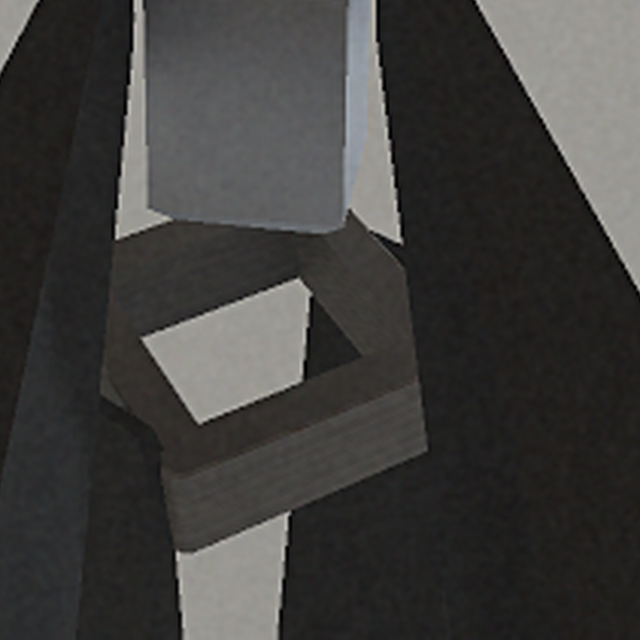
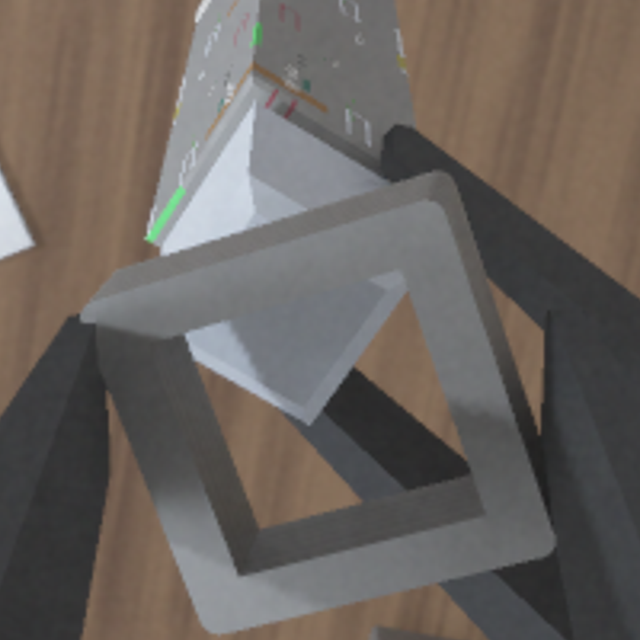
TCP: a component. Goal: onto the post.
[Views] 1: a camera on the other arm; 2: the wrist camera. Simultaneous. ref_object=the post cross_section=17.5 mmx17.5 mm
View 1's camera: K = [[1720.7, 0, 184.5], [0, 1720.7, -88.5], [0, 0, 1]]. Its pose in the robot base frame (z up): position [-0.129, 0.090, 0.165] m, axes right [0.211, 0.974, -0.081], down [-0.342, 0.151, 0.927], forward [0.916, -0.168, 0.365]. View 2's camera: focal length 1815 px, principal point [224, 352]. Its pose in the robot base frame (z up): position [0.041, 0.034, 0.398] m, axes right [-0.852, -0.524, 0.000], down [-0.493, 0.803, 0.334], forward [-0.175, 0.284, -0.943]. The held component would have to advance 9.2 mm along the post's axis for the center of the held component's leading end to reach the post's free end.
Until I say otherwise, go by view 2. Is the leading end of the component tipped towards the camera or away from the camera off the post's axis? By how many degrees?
away, 5°
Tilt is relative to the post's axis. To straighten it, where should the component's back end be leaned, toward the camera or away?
It should be leaned away from the camera.
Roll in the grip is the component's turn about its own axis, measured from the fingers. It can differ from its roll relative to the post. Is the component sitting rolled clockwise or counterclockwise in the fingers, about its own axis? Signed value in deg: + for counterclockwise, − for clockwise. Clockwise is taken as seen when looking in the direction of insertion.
19
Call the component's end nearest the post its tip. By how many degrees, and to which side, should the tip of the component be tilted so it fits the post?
9° to the left
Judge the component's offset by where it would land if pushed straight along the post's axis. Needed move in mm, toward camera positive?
2.9 mm
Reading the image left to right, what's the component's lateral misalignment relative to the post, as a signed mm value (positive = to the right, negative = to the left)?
+4.7 mm
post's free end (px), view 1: [261, 190]
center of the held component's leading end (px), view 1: [250, 306]
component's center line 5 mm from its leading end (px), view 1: [253, 347]
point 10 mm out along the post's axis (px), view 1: [260, 282]
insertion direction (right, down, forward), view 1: [-0.01, -0.94, -0.34]
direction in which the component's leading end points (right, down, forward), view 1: [-0.06, -0.87, -0.49]
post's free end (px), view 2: [279, 312]
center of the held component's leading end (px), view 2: [333, 387]
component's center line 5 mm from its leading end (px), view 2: [324, 409]
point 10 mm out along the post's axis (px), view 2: [277, 359]
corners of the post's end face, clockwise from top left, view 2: [254, 211], [387, 290], [303, 408], [174, 333]
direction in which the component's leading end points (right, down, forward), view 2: [0.20, -0.33, 0.92]
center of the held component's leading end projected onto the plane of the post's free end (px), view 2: [332, 343]
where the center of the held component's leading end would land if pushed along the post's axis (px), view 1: [250, 219]
